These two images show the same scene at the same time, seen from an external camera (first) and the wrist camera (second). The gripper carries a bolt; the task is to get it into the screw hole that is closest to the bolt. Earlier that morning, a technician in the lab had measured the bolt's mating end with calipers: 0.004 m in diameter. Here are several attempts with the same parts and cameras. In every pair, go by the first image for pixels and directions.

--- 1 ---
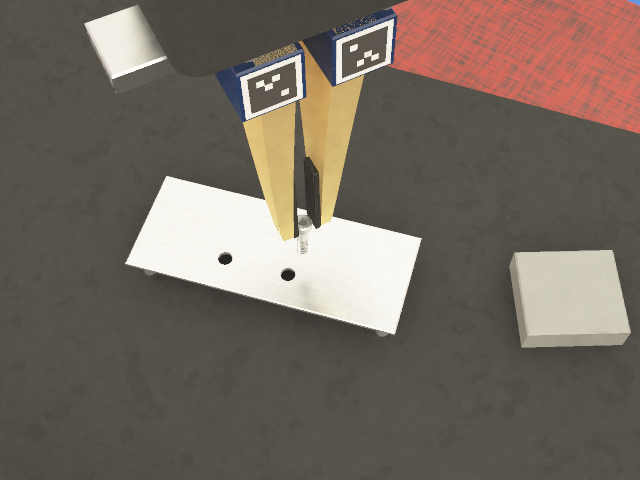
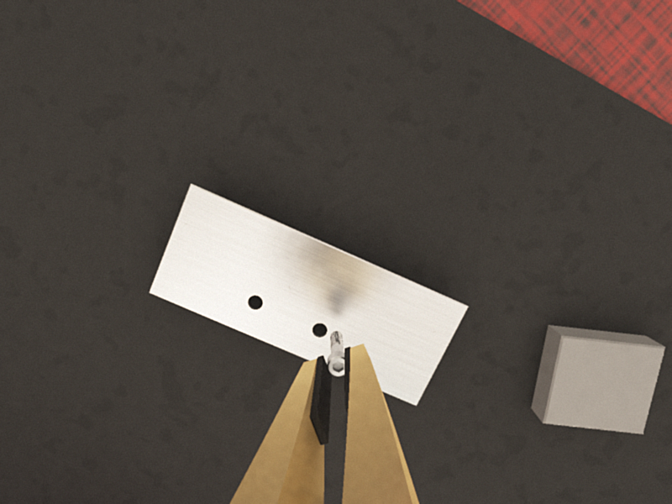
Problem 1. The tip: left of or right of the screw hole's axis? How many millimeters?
Right, 5.8 mm

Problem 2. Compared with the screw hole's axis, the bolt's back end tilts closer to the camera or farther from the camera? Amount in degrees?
Closer, 2.7°

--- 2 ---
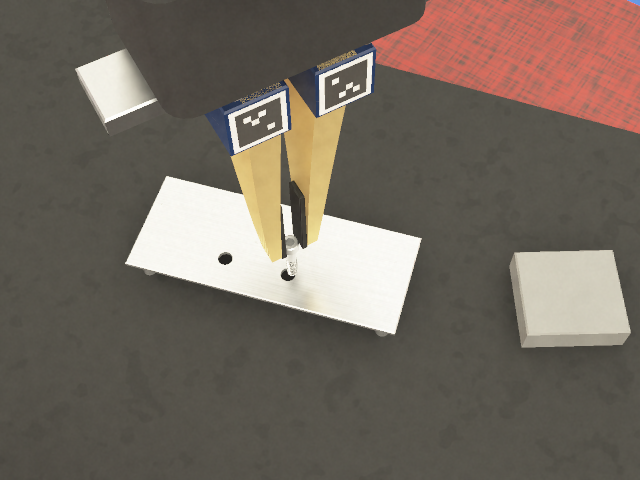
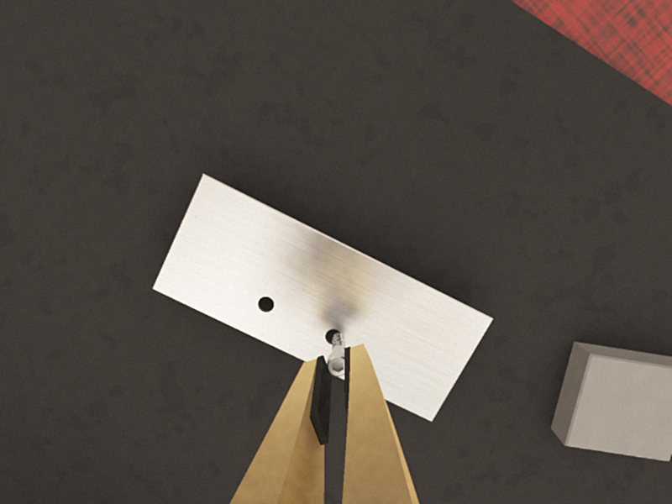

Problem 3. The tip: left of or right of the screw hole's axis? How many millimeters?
Right, 1.7 mm

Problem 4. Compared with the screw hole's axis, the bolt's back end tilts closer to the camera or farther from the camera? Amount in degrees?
0.0°

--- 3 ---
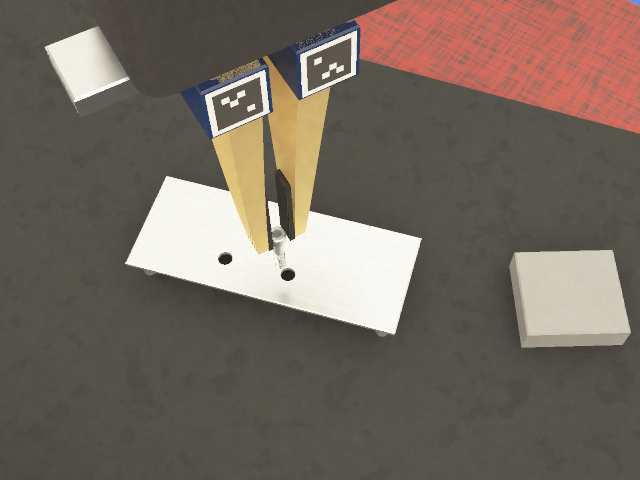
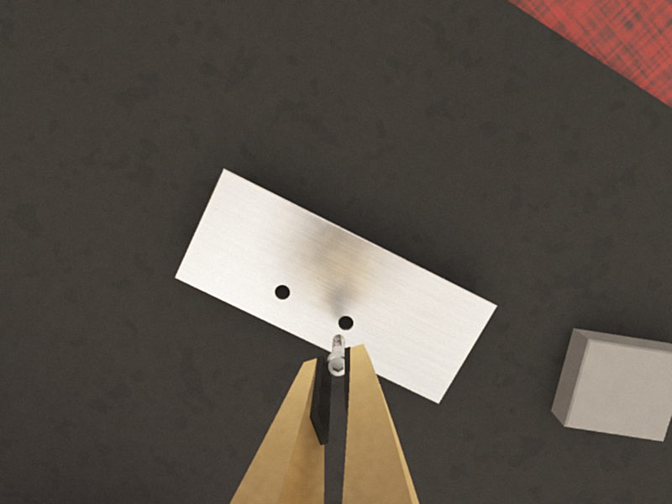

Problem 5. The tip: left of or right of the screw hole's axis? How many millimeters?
Left, 2.3 mm

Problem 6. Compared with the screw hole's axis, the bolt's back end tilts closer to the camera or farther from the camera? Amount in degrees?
Farther, 1.1°
